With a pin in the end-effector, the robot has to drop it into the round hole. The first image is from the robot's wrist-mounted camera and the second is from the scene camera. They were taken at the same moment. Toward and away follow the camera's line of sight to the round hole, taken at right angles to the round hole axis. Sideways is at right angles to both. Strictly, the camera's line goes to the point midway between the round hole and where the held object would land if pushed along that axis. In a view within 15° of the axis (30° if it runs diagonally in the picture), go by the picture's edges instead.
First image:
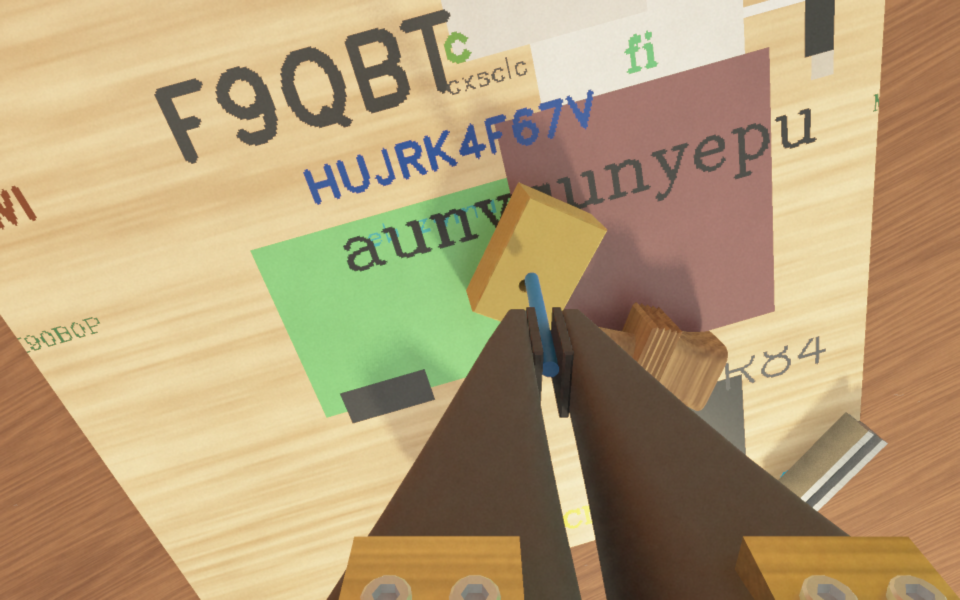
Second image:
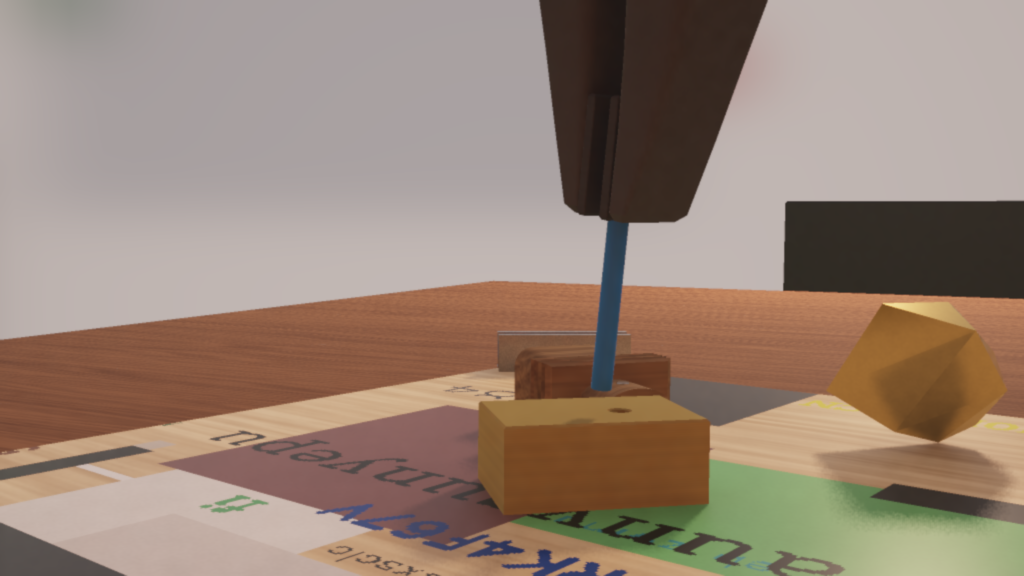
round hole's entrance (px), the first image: (525, 285)
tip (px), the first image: (531, 278)
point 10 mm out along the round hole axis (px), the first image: (532, 299)
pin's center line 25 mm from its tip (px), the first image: (538, 315)
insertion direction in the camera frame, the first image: [-0.14, -0.43, 0.89]
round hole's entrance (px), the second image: (619, 410)
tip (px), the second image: (601, 388)
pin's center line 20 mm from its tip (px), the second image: (611, 289)
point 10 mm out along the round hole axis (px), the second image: (620, 360)
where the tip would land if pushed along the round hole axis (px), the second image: (600, 412)
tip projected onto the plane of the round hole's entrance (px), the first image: (528, 272)
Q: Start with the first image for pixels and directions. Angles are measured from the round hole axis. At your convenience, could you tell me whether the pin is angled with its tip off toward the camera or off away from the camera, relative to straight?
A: Away
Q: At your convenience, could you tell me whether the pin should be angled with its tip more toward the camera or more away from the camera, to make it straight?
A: Toward
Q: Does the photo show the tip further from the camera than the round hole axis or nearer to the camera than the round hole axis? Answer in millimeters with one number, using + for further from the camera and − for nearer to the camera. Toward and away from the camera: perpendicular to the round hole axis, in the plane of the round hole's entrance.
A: -3.6
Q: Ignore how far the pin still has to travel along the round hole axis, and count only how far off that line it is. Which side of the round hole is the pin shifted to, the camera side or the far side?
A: The camera side, 3.6 mm.
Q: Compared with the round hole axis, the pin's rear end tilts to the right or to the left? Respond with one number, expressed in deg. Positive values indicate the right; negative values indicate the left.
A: -7
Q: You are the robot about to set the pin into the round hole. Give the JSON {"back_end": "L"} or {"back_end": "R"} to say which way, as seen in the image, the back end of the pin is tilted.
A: {"back_end": "L"}
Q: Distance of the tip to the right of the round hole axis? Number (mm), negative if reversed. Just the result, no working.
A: +2.6
